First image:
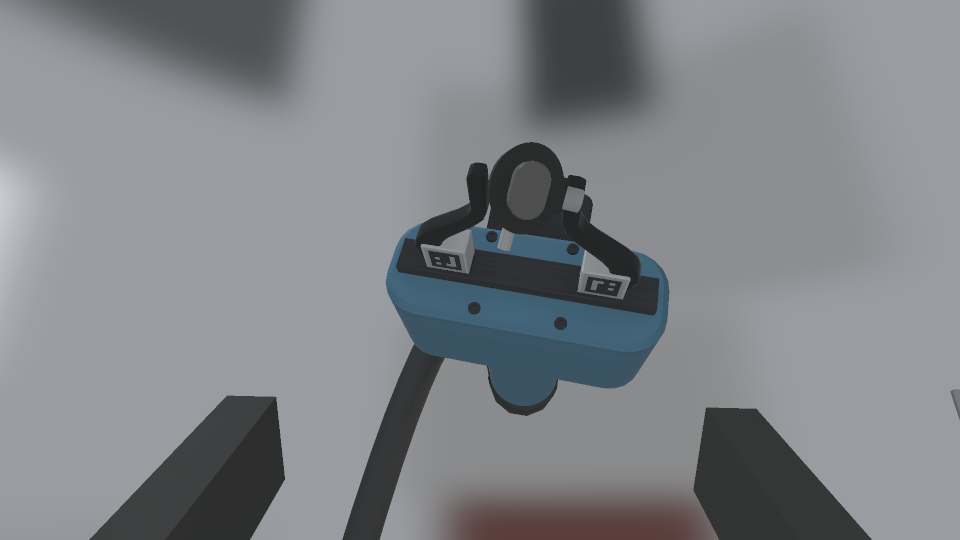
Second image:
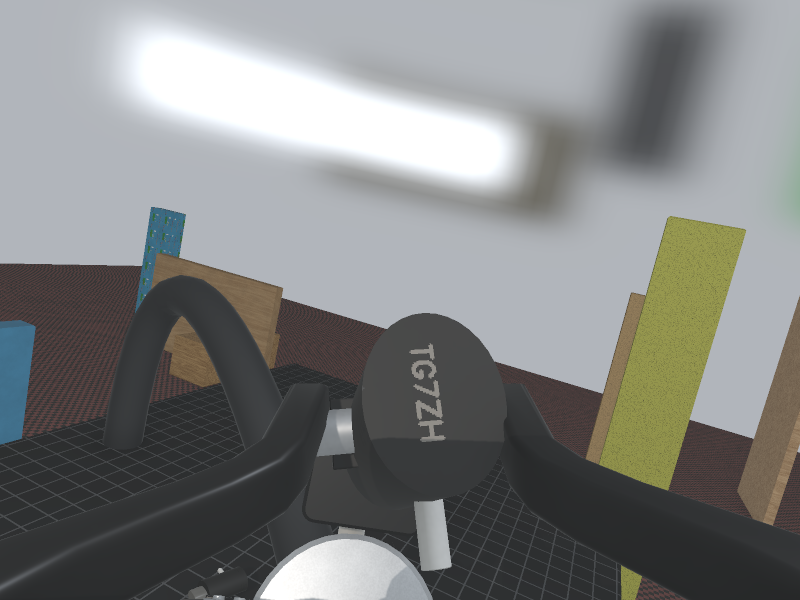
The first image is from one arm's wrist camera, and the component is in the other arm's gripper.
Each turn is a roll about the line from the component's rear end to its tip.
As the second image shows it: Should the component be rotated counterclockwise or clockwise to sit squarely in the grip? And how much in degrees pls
7 degrees clockwise
